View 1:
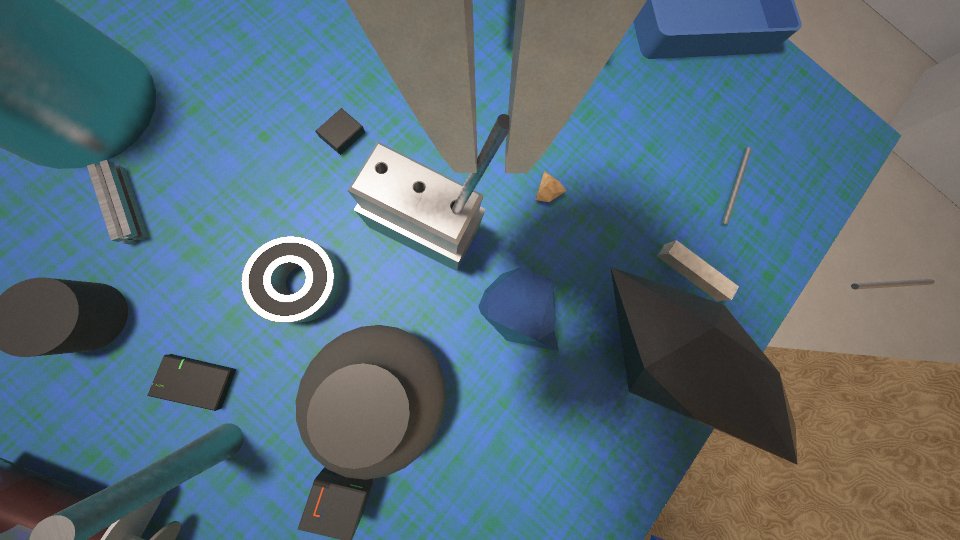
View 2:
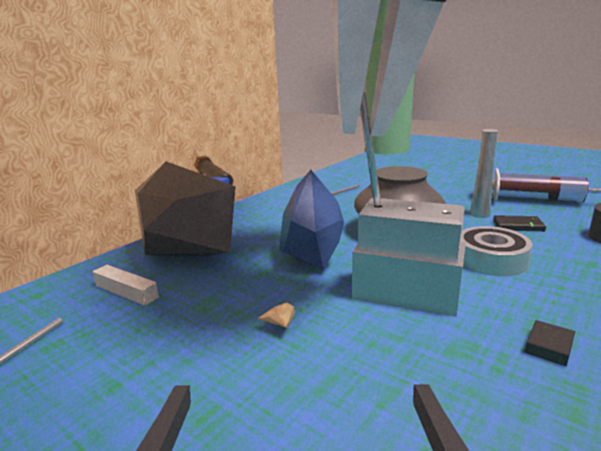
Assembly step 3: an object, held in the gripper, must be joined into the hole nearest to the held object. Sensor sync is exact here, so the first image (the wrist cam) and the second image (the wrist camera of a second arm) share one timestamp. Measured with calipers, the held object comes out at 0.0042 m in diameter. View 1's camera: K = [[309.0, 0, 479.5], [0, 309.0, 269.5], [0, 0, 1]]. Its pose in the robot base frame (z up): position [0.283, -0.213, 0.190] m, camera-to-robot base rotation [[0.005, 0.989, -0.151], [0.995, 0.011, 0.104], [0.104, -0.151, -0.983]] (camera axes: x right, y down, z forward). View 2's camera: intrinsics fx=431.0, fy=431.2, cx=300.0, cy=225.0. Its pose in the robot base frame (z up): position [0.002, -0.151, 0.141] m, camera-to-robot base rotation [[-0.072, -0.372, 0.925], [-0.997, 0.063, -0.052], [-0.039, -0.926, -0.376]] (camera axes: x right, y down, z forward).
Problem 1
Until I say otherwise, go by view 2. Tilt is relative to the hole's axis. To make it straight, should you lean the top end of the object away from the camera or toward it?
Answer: away
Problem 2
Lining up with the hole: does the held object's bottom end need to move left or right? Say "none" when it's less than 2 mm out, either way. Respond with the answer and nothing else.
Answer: none
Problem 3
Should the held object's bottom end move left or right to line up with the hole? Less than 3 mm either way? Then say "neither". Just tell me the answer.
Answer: neither
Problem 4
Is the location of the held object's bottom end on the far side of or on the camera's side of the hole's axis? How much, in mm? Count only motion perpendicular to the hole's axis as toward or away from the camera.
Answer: 2.1 mm to the far side
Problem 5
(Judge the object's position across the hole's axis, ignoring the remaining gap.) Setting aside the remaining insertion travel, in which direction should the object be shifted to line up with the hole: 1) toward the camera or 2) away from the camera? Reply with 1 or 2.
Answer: 1
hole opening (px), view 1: (456, 205)
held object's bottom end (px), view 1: (456, 210)
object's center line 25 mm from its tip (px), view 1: (469, 186)
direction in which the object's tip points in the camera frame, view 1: [-0.27, 0.17, 0.95]
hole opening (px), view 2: (378, 206)
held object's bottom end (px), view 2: (377, 204)
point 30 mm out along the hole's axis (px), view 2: (379, 154)
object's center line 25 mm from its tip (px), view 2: (371, 163)
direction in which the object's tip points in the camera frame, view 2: [0.20, 0.89, 0.40]
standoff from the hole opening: 0.5 mm
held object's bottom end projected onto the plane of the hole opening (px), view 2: (377, 204)
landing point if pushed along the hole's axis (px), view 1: (456, 210)
